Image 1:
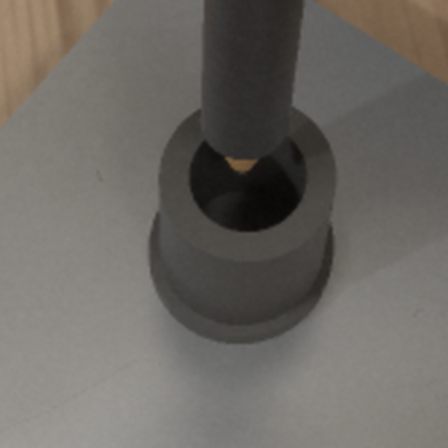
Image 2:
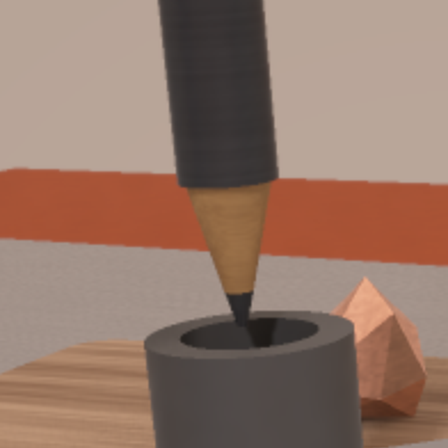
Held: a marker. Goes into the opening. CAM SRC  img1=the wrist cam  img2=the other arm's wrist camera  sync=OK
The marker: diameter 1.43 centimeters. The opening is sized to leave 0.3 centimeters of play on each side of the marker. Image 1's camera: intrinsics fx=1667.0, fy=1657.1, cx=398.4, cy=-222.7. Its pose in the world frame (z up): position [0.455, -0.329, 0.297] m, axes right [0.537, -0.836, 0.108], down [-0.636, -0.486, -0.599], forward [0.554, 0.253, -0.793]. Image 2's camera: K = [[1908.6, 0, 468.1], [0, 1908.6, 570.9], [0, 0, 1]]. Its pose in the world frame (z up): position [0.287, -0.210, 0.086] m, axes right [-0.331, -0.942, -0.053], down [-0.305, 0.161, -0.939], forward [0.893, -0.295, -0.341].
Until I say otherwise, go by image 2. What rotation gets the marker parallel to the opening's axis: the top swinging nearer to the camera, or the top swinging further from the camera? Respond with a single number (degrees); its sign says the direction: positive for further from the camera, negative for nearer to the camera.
0

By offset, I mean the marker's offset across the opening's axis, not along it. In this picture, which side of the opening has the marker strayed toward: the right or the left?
It has strayed toward the left.

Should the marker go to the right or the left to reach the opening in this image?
The right

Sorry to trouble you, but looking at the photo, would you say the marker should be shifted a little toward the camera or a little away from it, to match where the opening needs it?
away

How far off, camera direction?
0.9 mm too close to the camera.

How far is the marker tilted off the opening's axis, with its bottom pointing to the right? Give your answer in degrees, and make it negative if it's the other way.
0
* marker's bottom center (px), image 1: (240, 172)
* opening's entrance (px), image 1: (248, 175)
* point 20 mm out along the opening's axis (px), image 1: (252, 125)
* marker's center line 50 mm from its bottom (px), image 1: (251, 33)
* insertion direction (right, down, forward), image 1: [-0.11, 0.60, 0.79]
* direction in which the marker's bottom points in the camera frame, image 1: [-0.11, 0.60, 0.79]
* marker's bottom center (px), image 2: (242, 326)
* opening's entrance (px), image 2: (249, 333)
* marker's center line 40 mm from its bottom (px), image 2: (214, 40)
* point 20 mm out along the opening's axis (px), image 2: (236, 195)
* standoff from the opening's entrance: 1.4 mm
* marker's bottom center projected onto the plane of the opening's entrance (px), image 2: (243, 335)
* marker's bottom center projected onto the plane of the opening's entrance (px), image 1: (240, 175)
